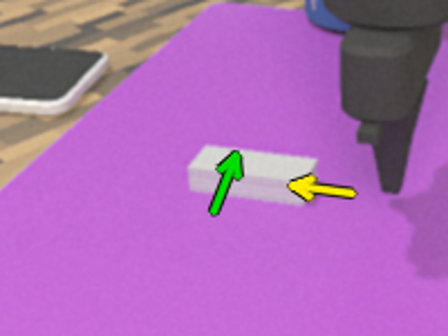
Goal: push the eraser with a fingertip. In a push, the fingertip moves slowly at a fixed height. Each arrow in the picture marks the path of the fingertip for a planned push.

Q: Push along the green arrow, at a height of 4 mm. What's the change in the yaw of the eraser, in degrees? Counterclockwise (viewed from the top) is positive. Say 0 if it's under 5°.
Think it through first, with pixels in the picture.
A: The push goes from (213, 211) to (236, 156).
In the picture, it goes mostly up.
The center of mass is at (253, 174).
The push's line passes left of the center of mass.
Pushing up, left of the center of mass, turns it clockwise.
Answer: -53
